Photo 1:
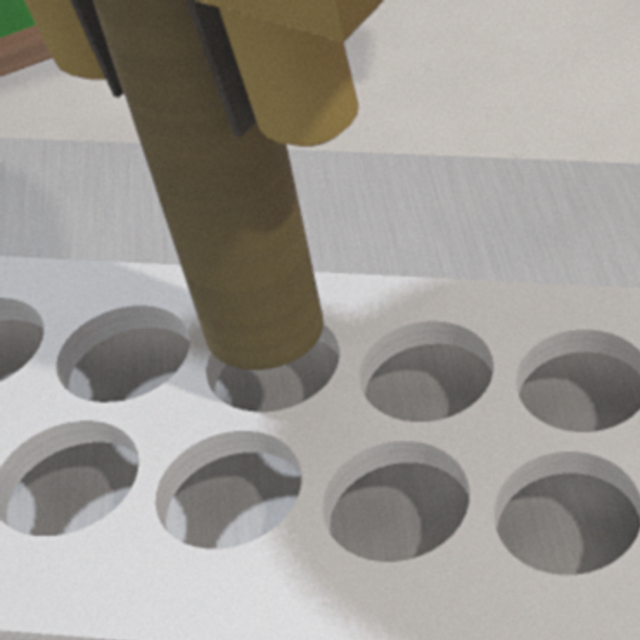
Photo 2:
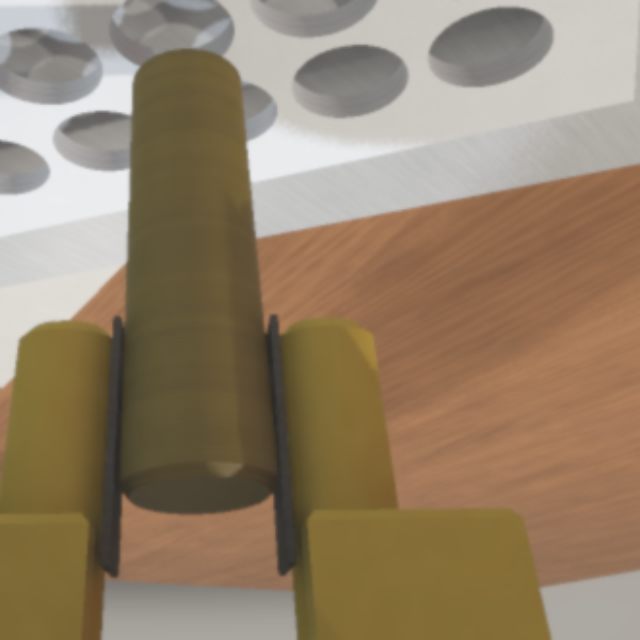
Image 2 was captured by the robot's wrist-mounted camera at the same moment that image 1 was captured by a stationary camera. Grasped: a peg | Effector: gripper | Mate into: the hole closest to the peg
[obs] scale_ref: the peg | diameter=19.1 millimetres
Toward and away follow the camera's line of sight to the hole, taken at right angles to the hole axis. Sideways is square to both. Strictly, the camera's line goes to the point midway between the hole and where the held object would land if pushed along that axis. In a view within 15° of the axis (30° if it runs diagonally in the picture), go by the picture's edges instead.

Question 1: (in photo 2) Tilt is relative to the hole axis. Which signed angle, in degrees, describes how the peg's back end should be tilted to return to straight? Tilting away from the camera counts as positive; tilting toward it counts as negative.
+2°
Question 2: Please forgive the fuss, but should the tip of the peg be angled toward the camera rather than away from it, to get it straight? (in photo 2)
Yes
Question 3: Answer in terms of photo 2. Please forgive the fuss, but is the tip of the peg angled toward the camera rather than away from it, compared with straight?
No
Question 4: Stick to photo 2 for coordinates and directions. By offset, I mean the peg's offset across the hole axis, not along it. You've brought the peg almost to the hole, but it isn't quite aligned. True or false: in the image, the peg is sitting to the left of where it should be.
False
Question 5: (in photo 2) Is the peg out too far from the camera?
Yes
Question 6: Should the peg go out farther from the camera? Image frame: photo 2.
No
